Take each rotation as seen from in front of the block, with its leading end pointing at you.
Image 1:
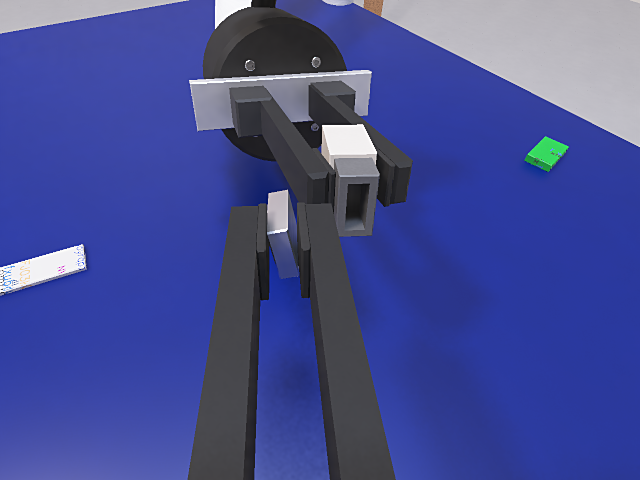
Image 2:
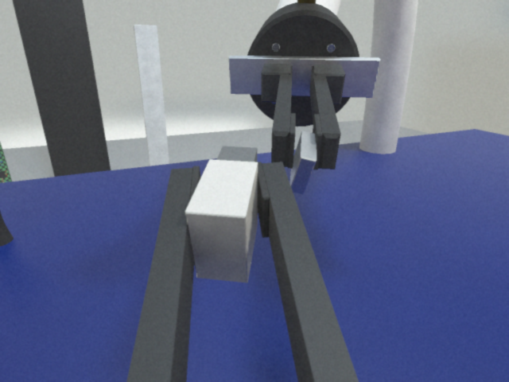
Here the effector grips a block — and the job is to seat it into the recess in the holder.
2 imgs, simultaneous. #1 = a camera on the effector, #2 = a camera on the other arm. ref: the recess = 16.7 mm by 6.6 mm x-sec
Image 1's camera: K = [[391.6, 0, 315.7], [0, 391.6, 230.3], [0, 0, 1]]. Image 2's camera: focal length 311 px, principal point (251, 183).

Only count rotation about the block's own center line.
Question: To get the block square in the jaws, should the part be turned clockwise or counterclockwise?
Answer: counterclockwise

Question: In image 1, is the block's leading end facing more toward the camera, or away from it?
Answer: away

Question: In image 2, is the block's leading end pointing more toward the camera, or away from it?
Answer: toward

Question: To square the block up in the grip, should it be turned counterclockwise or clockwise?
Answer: counterclockwise
